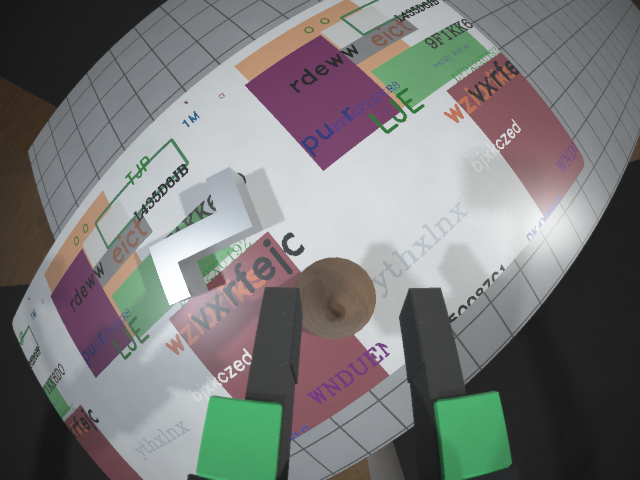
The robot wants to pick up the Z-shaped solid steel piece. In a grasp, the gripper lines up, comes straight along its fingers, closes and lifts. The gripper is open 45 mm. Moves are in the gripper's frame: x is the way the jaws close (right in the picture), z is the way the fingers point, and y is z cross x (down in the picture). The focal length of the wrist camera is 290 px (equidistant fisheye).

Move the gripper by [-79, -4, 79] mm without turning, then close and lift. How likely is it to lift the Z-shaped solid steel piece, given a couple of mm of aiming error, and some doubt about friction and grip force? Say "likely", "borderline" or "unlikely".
unlikely

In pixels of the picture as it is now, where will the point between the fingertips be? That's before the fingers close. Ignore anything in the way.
[225, 194]

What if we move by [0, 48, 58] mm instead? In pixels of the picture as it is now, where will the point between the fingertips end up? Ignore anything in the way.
[345, 274]

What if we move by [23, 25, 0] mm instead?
[393, 331]

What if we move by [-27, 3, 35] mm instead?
[298, 251]
